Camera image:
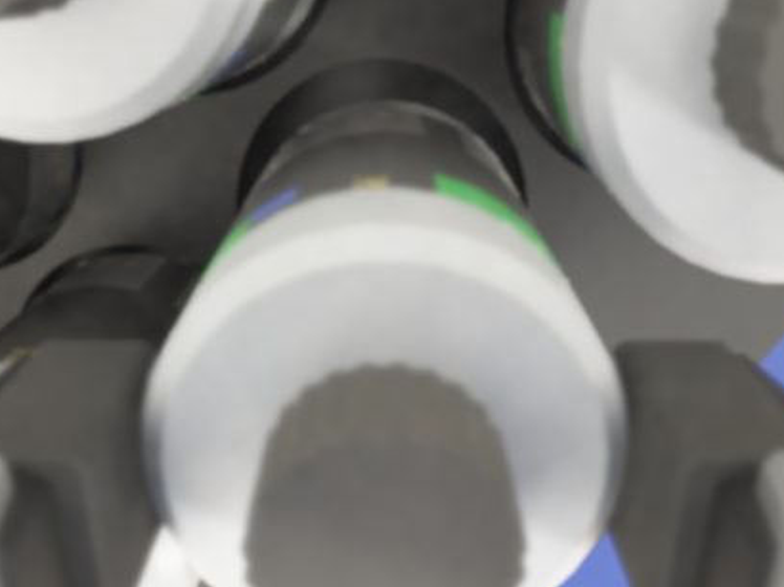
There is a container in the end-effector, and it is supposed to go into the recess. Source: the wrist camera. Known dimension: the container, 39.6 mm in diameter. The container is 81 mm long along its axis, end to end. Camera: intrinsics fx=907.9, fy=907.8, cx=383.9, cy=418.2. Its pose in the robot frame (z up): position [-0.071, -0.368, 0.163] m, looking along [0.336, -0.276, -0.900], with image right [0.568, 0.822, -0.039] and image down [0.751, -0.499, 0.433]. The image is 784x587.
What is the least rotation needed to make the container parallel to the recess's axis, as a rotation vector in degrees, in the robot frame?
[1, -2, 0]
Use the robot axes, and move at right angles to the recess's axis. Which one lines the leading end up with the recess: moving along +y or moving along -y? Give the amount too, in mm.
1 mm +y
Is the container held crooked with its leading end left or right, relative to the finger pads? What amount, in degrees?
0°
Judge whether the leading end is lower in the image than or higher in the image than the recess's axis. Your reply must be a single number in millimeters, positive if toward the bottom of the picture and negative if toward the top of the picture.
+3
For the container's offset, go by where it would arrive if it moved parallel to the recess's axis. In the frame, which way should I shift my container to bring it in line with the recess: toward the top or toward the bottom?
top
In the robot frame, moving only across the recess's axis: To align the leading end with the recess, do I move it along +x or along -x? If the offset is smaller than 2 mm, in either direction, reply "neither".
-x
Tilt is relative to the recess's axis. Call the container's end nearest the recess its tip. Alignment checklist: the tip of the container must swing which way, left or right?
right
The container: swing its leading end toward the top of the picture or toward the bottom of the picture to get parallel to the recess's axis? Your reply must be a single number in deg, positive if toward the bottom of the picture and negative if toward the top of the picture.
+1
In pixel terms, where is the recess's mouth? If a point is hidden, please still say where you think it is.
(380, 214)
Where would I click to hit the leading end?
(384, 238)
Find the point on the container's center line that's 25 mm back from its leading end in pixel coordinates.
(384, 294)
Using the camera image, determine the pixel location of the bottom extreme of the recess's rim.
(381, 350)
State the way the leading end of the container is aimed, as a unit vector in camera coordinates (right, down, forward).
[0.00, -0.45, 0.89]
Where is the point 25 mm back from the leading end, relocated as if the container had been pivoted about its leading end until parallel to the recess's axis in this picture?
(376, 290)
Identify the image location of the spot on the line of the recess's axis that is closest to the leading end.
(379, 219)
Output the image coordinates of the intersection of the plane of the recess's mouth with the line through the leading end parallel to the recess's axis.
(385, 233)
